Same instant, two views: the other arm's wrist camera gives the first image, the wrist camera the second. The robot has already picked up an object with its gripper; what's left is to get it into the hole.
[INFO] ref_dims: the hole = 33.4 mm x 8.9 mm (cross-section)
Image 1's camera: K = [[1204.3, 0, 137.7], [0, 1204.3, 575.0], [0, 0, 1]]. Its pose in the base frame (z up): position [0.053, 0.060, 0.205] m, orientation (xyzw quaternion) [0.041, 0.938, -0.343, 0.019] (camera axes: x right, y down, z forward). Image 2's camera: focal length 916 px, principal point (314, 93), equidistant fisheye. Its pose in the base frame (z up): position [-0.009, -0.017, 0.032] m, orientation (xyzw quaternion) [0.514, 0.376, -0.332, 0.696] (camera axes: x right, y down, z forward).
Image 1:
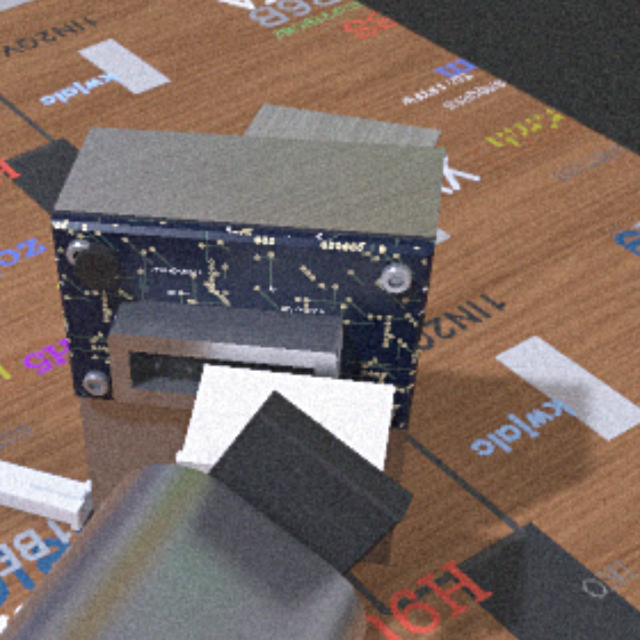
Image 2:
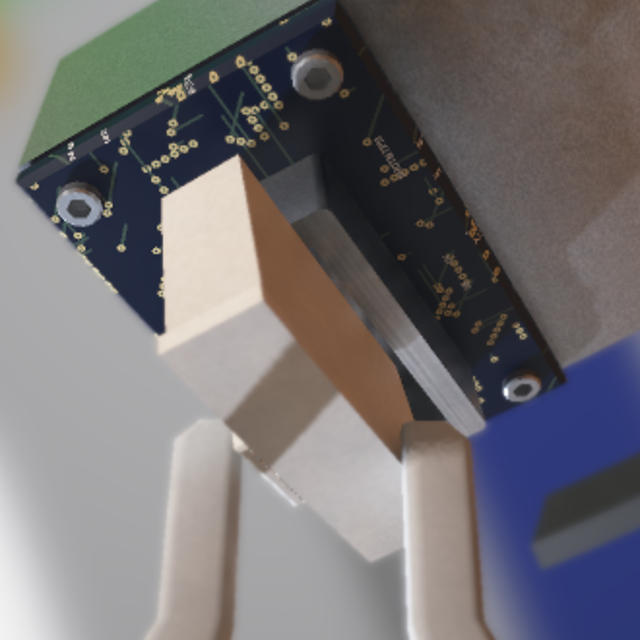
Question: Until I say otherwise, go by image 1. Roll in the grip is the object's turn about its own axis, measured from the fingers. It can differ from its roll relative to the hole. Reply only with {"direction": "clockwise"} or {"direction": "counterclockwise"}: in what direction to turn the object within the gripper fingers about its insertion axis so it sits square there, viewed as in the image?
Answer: {"direction": "clockwise"}
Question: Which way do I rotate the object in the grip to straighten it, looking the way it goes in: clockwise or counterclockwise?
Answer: clockwise
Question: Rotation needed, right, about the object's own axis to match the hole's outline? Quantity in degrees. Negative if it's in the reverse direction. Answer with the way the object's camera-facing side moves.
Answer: -0.9
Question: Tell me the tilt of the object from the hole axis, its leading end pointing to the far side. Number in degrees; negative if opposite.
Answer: -5.7
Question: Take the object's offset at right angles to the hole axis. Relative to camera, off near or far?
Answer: Near
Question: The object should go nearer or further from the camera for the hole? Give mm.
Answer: Further, 2.4 mm.
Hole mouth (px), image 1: (220, 378)
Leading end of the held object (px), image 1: (297, 390)
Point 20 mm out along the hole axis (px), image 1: (199, 456)
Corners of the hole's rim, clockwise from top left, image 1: (128, 350), (314, 368), (312, 406), (131, 388)
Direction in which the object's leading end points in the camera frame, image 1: [0.22, -0.82, 0.54]
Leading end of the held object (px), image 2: (288, 289)
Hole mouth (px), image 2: (353, 361)
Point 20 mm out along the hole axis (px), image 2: (373, 505)
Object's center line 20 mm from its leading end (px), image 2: (319, 432)
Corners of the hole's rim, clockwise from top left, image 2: (238, 282), (313, 246), (450, 424), (385, 451)
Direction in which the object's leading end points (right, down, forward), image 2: [-0.16, -0.43, 0.89]
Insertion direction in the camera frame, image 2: [-0.07, -0.48, 0.88]
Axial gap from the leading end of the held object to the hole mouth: 1.3 mm
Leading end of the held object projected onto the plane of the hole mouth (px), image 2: (287, 281)
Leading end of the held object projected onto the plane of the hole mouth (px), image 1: (298, 386)
